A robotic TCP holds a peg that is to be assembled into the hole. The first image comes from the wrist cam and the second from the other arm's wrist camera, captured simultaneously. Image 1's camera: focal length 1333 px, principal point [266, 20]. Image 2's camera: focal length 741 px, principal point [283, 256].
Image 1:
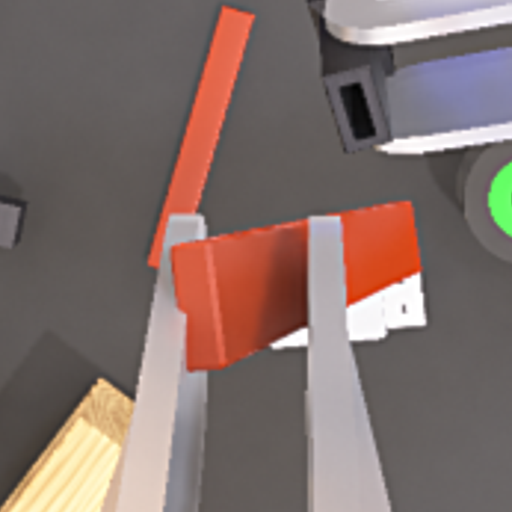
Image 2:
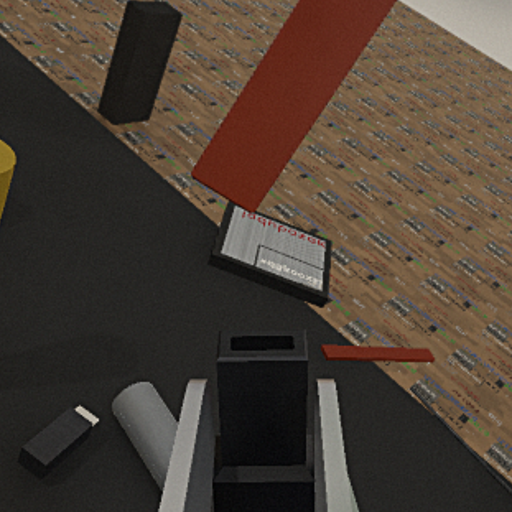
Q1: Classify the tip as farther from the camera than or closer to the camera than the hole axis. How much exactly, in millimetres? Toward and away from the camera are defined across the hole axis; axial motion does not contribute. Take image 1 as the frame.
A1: Farther, 4.0 mm
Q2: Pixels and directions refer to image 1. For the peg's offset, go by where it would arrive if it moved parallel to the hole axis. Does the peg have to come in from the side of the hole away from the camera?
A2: Yes
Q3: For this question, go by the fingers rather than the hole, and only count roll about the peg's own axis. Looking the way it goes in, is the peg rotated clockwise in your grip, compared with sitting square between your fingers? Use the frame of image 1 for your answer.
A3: No
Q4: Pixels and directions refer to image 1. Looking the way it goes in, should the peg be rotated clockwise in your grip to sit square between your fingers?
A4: Yes
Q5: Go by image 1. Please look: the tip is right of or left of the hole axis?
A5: Right
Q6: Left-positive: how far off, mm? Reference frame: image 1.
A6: -4.5 mm
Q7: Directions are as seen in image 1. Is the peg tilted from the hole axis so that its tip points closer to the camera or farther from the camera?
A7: Farther
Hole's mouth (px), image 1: [357, 111]
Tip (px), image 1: [404, 238]
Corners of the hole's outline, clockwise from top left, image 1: [337, 86], [361, 81], [377, 136], [354, 141]
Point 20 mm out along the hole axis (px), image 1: [363, 188]
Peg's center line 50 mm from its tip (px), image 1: [295, 274]
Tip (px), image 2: [221, 193]
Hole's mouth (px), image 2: [262, 343]
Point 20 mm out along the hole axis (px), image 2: [260, 221]
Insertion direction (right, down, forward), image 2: [0.00, 0.86, 0.51]
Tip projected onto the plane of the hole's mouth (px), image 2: [229, 359]
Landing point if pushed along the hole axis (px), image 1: [391, 132]
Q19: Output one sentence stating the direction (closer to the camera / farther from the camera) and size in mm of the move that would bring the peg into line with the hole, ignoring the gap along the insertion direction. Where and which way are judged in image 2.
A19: Move it 3.6 mm farther from the camera.
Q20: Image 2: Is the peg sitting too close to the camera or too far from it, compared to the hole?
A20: Too close
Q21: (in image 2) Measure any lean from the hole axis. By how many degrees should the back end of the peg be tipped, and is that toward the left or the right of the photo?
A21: 34°, toward the left.
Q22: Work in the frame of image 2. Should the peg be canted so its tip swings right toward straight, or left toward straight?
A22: Right
